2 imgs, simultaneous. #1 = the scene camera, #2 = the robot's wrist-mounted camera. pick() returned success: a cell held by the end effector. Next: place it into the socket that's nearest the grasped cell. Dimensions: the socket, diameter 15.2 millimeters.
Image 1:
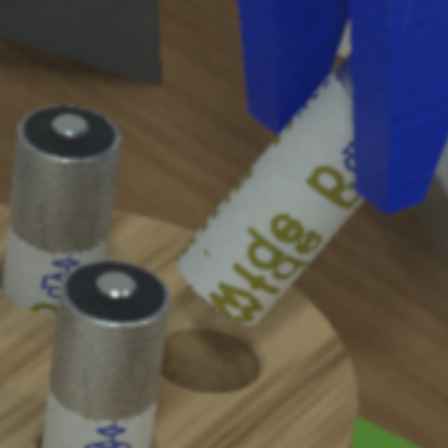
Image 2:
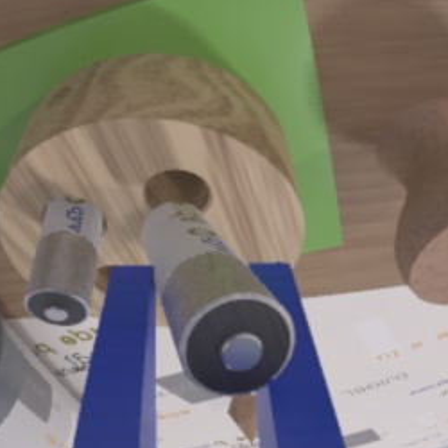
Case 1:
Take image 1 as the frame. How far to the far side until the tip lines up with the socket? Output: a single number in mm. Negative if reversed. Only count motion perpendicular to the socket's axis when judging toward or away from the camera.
0.0
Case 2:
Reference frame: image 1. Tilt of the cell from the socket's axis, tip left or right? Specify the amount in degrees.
31 degrees left
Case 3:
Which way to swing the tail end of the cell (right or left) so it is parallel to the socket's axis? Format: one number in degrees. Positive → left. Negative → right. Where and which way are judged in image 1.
31
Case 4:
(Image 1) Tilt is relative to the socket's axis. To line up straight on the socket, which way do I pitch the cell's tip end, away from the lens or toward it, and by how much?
Away from the lens, 16°
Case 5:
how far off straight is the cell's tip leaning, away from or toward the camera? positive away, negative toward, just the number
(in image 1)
-16°
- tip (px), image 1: (215, 291)
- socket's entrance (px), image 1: (206, 356)
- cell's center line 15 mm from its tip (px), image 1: (284, 210)
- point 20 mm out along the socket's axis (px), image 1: (223, 238)
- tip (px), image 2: (175, 234)
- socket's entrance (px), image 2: (176, 197)
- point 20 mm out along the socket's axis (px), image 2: (174, 267)
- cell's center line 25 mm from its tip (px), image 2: (198, 275)
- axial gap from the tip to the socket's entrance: 11.1 mm
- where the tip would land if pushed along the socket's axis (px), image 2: (176, 197)
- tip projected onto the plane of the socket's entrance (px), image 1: (205, 356)
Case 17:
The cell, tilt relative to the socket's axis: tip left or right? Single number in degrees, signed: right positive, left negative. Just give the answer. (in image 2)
-9
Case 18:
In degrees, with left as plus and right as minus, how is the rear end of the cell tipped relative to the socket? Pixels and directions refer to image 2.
-9°
